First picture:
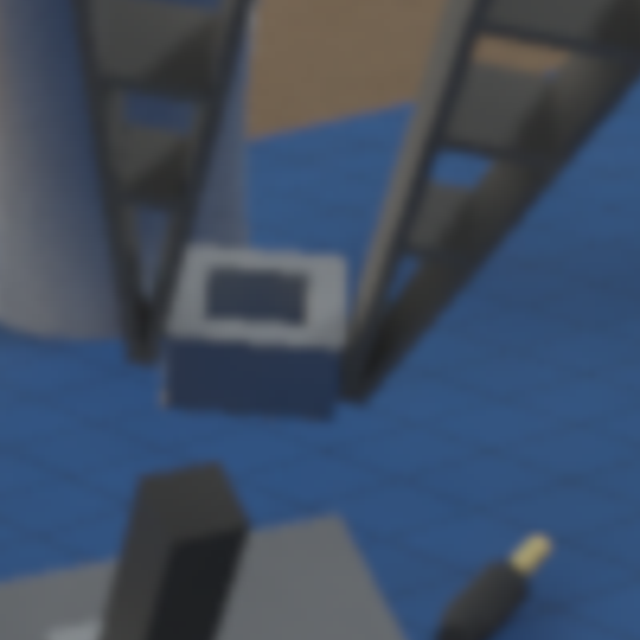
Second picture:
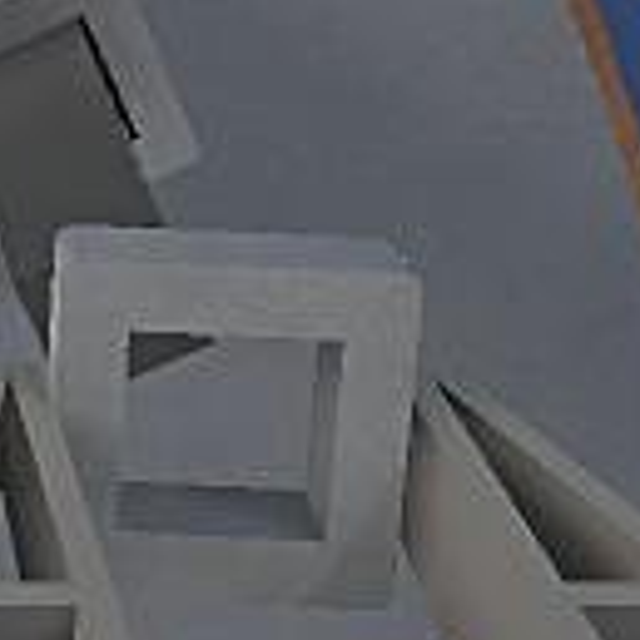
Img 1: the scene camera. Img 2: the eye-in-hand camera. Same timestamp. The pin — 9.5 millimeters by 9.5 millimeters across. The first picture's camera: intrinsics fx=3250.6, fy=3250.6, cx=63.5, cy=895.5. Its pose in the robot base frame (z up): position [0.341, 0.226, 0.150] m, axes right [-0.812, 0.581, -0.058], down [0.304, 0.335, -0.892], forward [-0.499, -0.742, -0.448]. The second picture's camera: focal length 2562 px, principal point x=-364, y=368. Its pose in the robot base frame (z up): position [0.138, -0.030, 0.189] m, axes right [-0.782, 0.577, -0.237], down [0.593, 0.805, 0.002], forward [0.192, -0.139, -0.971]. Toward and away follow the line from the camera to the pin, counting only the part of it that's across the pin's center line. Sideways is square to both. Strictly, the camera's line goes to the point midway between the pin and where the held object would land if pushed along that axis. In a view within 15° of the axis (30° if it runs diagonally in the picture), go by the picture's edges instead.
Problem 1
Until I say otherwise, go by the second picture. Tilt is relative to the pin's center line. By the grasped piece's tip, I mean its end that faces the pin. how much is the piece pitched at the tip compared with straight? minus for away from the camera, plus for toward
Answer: -16°
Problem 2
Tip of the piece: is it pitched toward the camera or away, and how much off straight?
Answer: Away, 16°
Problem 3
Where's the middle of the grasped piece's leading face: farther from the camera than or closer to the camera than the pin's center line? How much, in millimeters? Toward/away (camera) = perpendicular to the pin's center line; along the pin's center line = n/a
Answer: closer, 2.8 mm
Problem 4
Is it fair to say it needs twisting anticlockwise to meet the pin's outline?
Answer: Yes
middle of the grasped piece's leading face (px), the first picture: x=250, y=371
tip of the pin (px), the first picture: x=195, y=500
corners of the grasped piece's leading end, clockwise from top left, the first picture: x=168, y=319, x=337, y=332, x=335, y=424, x=159, y=410
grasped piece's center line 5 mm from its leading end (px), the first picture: x=254, y=329
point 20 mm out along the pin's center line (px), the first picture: x=231, y=372
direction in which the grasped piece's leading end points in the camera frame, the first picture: [-0.04, 0.75, 0.66]
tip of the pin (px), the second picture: x=113, y=313
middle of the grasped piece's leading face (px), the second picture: x=212, y=391
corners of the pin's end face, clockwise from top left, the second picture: x=11, y=282, x=158, y=219, x=214, y=343, x=70, y=404
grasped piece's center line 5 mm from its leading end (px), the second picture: x=221, y=416
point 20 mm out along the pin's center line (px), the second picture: x=173, y=487
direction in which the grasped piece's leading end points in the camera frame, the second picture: [0.13, -0.25, 0.96]
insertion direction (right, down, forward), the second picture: [0.00, -0.49, 0.87]
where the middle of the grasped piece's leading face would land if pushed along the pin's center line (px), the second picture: x=158, y=254
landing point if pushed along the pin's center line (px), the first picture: x=219, y=476
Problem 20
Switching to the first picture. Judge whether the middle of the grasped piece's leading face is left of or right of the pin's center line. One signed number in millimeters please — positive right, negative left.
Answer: 1.8
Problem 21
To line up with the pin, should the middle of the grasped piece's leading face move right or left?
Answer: left
